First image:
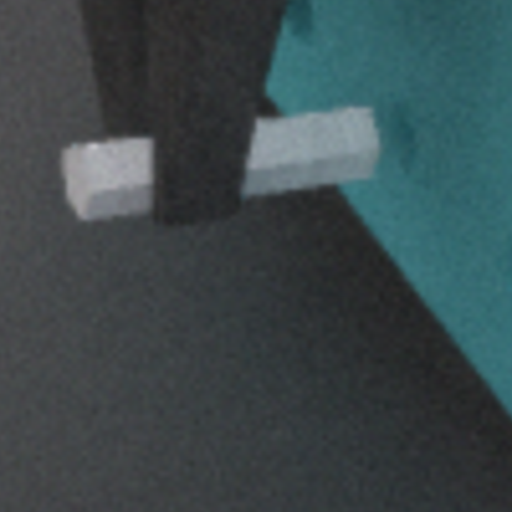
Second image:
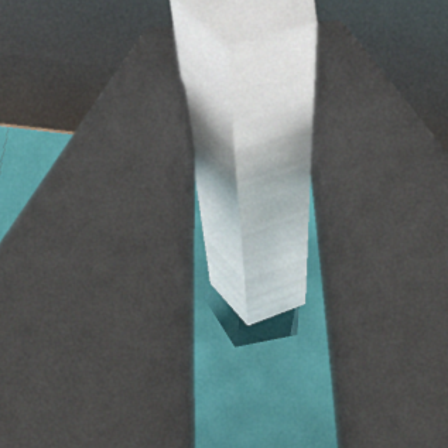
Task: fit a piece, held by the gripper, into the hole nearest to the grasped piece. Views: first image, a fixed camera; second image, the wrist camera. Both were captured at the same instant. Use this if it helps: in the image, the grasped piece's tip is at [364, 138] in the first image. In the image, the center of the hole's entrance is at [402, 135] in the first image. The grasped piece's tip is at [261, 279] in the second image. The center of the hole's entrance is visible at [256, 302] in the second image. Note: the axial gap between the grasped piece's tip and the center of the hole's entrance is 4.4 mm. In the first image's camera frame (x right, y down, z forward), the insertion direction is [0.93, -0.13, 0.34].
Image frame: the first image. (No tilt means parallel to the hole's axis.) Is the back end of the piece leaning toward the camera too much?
Yes

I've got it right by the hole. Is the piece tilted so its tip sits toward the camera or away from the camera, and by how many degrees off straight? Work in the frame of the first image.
Tip away from the camera, 6°

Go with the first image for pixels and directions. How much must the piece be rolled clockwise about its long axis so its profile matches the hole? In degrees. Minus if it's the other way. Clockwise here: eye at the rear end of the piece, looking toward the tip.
+8

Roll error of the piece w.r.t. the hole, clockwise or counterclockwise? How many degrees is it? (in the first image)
counterclockwise, 8 degrees

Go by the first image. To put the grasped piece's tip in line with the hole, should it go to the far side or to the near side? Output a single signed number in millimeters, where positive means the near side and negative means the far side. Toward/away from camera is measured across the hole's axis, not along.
0.0
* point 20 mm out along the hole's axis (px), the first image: [227, 161]
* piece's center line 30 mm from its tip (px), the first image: [105, 176]
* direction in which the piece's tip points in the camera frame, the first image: [0.89, -0.12, 0.44]
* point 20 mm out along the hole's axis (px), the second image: [275, 164]
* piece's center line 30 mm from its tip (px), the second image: [251, 32]
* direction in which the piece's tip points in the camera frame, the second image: [-0.07, 0.60, 0.79]
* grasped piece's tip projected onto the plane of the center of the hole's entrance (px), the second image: [258, 305]
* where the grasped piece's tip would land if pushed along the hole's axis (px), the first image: [402, 133]

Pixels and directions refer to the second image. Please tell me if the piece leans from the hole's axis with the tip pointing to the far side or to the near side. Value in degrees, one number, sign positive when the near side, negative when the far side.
-3
